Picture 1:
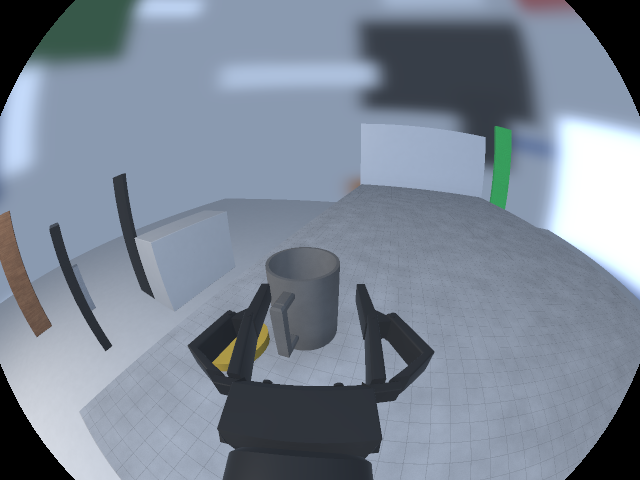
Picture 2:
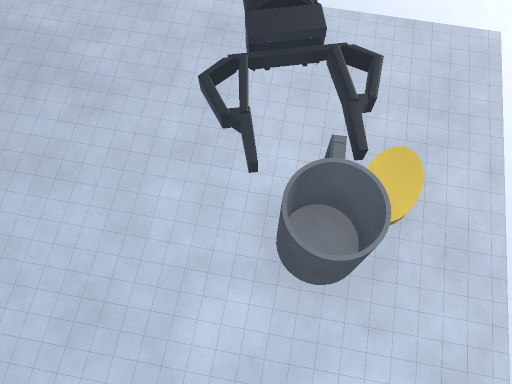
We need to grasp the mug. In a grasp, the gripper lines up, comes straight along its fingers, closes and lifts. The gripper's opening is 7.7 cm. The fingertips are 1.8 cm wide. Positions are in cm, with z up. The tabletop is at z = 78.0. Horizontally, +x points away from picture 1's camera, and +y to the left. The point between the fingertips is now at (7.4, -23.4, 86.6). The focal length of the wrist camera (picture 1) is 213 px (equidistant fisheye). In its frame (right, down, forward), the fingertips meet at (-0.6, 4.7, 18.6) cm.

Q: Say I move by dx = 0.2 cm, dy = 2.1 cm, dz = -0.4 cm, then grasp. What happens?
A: It's held firmly, and lifts cleanly.

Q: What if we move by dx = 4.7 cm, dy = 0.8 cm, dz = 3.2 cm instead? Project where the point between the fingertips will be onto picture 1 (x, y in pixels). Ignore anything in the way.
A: (305, 240)

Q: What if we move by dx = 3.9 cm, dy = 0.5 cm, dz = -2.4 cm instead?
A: (309, 289)
